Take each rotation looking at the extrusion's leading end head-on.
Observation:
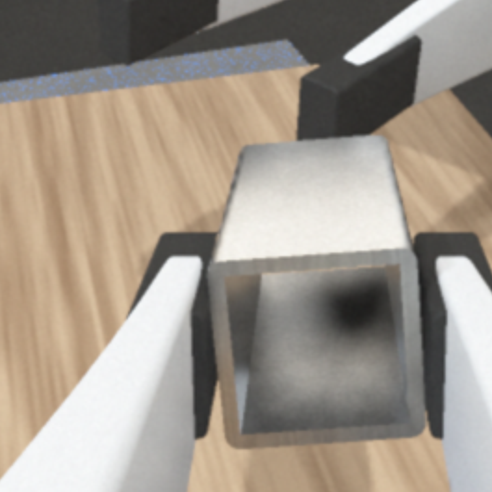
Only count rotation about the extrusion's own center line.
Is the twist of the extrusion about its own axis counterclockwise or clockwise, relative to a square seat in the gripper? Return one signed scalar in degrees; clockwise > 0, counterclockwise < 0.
4

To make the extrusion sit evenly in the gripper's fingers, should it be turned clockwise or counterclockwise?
Counterclockwise
